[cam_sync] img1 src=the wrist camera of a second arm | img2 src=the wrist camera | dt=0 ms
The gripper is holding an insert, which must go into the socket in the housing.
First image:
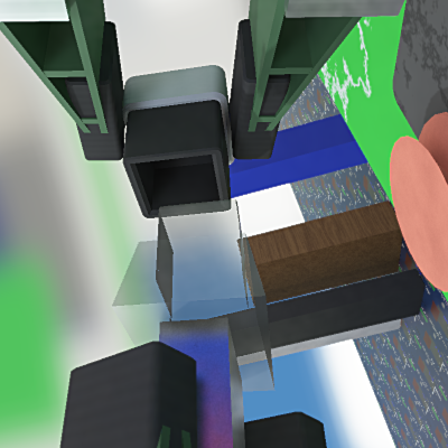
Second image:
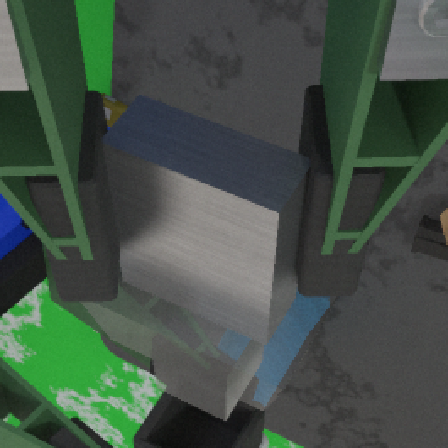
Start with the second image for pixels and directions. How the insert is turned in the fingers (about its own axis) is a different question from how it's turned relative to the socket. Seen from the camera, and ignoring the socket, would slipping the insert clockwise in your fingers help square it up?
No

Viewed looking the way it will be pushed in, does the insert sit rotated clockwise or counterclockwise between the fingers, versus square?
clockwise

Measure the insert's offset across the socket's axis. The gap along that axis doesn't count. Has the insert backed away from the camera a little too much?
Yes

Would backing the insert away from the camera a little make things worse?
Yes

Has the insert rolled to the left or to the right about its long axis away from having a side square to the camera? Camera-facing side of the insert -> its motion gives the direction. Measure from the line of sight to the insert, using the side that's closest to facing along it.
Left

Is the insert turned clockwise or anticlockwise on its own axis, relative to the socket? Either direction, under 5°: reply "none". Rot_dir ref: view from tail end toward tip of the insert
none

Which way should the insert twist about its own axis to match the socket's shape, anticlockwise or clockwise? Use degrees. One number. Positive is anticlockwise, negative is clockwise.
0

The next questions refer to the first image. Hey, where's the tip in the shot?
(203, 224)

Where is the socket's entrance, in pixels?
(179, 187)

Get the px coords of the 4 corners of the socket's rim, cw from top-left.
(134, 166), (211, 157), (220, 206), (151, 213)

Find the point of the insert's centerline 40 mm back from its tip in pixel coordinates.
(206, 416)

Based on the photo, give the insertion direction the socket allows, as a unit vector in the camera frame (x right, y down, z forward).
[0.03, -0.80, 0.60]

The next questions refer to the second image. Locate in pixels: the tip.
(209, 376)

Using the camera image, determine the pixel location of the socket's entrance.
(199, 423)

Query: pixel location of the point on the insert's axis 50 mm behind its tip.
(206, 203)

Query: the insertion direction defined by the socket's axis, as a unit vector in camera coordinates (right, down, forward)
[0.02, 0.49, 0.87]

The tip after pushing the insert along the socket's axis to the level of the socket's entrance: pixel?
(210, 403)

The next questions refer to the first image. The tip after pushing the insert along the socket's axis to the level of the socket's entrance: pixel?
(202, 183)
